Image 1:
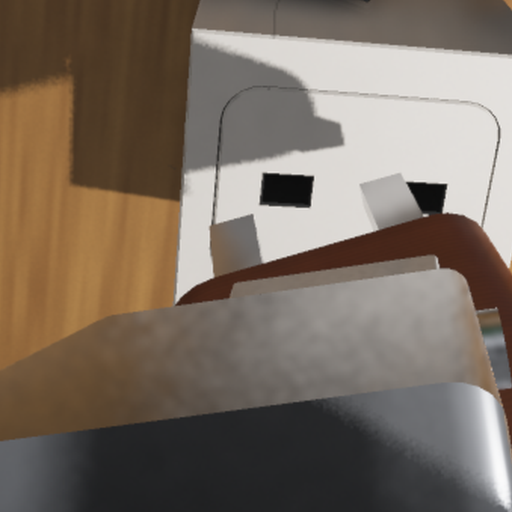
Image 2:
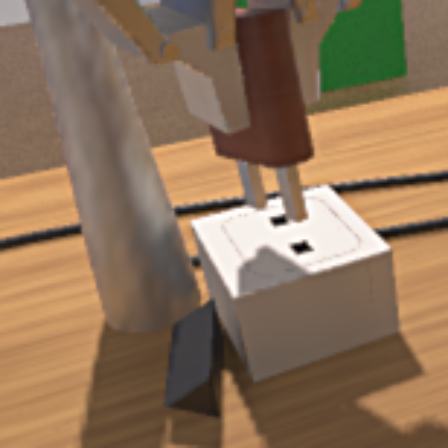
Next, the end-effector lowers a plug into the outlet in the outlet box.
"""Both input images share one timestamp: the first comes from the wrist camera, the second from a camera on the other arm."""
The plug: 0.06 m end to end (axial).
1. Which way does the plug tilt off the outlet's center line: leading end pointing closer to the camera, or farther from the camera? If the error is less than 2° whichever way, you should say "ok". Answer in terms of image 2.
closer

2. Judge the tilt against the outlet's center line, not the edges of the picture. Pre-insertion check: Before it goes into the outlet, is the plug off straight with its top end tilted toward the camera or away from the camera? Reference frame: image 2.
Its top end is tilted 7° away from the camera.

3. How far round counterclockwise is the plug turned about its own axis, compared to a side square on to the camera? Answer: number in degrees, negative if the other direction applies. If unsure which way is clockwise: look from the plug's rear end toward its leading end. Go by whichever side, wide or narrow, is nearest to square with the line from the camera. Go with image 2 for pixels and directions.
29

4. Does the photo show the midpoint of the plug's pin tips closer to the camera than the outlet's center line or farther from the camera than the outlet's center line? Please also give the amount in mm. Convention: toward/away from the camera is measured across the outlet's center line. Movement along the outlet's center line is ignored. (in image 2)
closer, 9.3 mm

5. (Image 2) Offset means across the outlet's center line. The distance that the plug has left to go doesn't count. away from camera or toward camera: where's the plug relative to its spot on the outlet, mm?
toward camera, 9.3 mm

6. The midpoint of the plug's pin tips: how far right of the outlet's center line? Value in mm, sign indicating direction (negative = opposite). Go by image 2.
-2.8

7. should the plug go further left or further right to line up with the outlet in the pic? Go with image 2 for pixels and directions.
further right

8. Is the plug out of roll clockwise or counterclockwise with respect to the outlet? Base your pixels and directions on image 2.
counterclockwise
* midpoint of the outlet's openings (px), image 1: [354, 194]
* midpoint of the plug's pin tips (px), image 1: [308, 208]
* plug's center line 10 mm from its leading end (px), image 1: [321, 250]
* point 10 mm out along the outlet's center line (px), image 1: [360, 230]
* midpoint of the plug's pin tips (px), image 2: [277, 214]
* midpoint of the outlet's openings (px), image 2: [290, 233]
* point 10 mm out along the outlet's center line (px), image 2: [285, 206]
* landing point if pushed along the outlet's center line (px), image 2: [283, 248]
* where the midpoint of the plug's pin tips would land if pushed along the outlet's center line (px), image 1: [305, 164]

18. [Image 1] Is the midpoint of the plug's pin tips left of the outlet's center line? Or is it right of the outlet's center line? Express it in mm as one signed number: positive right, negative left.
-7.2

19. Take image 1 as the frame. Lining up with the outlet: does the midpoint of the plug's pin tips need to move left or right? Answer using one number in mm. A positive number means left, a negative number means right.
-7.2

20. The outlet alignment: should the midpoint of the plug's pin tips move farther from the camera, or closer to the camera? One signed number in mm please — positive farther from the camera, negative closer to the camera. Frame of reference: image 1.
6.6
